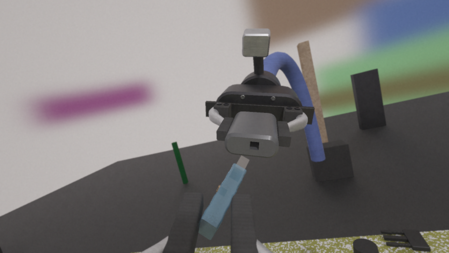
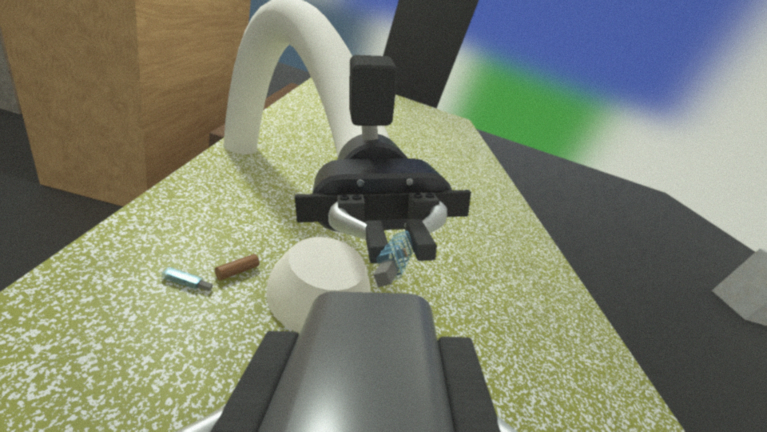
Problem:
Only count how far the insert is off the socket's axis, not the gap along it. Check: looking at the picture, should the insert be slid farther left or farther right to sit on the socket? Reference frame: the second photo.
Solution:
Farther left
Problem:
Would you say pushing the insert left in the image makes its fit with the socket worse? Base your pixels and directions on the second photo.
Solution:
No
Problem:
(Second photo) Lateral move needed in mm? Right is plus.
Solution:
-5.4 mm
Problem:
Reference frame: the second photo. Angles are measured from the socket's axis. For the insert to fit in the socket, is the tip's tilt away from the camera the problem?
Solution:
No
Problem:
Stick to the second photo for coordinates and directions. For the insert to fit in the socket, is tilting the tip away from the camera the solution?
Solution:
Yes
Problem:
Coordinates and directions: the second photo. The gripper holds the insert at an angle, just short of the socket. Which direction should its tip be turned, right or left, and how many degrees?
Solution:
Right, 12 degrees
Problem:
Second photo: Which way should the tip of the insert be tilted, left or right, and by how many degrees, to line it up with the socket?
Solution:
Right, 12 degrees
